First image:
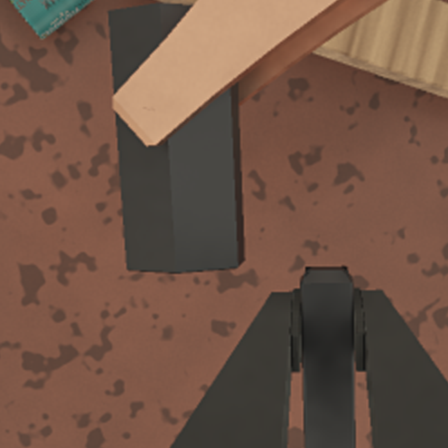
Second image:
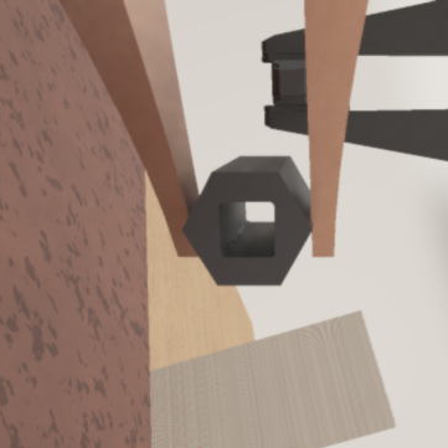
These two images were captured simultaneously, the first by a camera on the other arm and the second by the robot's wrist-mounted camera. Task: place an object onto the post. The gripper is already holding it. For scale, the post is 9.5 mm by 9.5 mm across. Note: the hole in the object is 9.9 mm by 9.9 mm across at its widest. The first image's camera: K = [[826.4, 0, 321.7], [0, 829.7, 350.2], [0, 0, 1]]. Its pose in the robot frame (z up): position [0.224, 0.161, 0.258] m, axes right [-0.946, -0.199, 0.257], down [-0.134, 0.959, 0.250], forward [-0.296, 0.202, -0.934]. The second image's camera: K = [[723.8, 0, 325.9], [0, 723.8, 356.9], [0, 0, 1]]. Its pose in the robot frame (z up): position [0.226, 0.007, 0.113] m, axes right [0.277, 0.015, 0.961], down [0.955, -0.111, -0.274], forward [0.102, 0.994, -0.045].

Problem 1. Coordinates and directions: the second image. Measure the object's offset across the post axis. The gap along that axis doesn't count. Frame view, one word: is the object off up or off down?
down
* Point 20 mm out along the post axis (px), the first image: (324,154)
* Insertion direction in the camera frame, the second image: [0.00, -0.33, 0.95]
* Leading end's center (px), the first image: (188,266)
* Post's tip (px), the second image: (291,82)
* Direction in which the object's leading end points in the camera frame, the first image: [0.02, 0.98, 0.22]
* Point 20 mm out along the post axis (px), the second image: (287,79)

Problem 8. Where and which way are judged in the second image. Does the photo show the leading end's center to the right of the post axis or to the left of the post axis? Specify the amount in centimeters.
Left, 0.65 cm

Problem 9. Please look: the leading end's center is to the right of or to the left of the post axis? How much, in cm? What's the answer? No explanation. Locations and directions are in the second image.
Left, 0.65 cm
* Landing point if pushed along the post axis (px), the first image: (188,266)
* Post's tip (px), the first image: (326,268)
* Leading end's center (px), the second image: (266,200)
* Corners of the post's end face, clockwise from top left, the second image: (274,64), (308,63), (309,100), (275,100)
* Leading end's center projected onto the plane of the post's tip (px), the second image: (266,200)

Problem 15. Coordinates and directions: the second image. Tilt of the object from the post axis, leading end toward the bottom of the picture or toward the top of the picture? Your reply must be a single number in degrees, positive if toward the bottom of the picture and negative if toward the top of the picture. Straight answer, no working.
0
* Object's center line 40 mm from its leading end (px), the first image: (175,41)
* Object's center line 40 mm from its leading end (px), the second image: (249,226)
